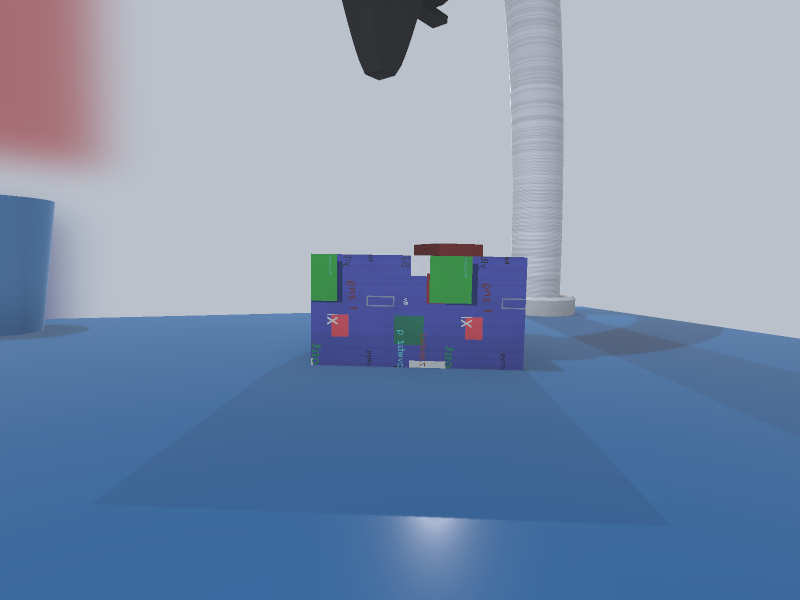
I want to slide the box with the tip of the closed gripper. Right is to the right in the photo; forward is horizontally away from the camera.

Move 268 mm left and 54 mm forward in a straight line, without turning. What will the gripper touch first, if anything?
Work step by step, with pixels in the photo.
Path of the gripper's tip: (380, 76) to (35, 96)
Height above the table: 180 mm to 180 mm
Nothing is in the way.
Answer: Nothing
